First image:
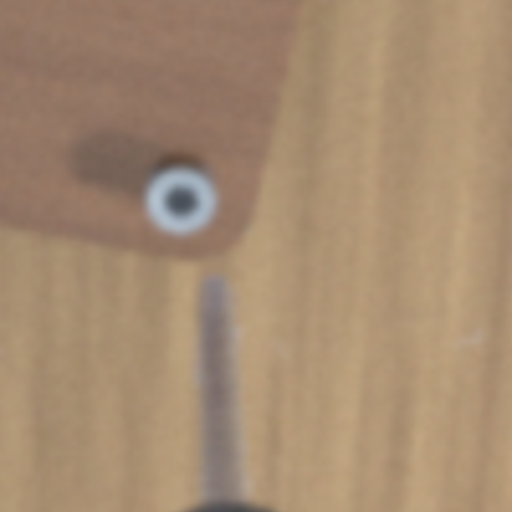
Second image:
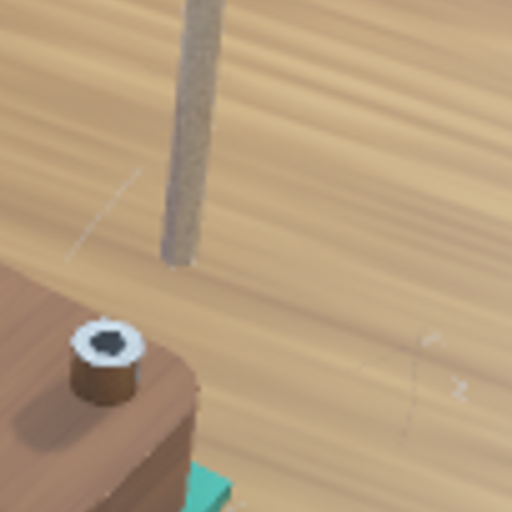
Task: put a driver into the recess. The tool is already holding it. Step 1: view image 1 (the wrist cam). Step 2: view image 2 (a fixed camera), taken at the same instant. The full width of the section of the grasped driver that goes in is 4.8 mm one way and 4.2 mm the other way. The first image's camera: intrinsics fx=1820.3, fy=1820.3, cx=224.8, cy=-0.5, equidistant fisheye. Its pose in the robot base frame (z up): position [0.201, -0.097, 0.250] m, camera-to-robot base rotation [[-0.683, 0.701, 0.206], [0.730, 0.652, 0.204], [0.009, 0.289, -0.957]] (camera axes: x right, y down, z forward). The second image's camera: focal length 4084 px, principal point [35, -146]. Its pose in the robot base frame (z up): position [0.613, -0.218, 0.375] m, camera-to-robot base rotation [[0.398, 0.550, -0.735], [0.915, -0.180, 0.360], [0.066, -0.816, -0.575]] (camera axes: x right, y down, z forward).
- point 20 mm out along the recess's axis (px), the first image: [178, 265]
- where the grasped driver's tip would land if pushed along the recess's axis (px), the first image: [214, 247]
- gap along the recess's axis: 13.5 mm
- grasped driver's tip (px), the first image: [215, 291]
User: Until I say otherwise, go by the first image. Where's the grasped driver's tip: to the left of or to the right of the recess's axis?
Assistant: right
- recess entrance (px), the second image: [108, 343]
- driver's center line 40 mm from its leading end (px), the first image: [222, 449]
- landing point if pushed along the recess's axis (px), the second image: [169, 338]
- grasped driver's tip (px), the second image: [179, 257]
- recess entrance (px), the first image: [181, 201]
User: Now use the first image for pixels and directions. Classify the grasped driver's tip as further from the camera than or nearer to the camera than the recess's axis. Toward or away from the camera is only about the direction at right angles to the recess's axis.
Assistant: further
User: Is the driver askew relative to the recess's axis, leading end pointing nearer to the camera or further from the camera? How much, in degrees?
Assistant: further, 1 degree
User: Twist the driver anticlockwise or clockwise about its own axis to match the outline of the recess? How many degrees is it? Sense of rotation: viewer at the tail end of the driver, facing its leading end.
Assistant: Can't tell exactly from this view: somewhere between 30 degrees clockwise and 4 degrees anticlockwise. I'd look again from closer, or from another side.
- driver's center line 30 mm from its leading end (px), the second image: [198, 65]
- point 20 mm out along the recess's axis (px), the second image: [120, 222]
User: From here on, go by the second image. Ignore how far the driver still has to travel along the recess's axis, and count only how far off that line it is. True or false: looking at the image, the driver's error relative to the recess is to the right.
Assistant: True
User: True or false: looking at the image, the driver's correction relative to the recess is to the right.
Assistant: False
